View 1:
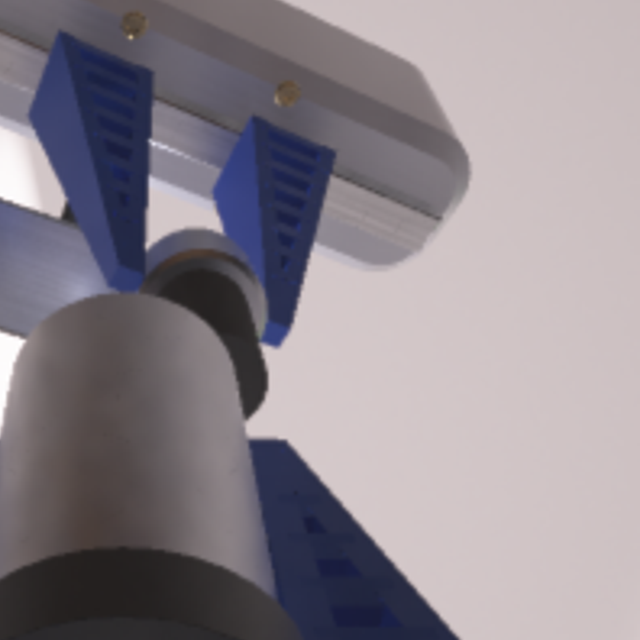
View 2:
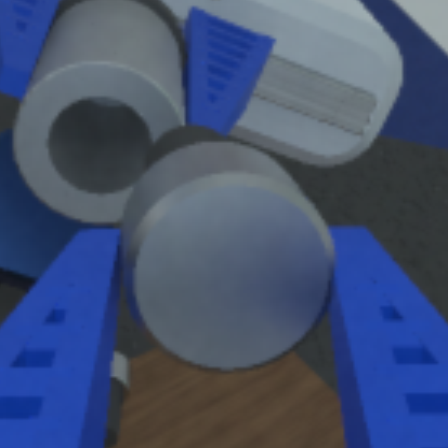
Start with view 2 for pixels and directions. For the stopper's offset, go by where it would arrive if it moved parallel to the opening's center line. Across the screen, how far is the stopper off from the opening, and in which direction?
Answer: 13.1 mm to the right

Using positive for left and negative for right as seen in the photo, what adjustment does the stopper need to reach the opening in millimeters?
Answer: +13.1 mm

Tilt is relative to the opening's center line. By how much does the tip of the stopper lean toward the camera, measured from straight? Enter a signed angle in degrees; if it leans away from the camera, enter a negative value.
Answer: -8°

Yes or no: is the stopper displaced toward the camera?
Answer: Yes

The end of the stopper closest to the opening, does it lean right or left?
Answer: It leans left.
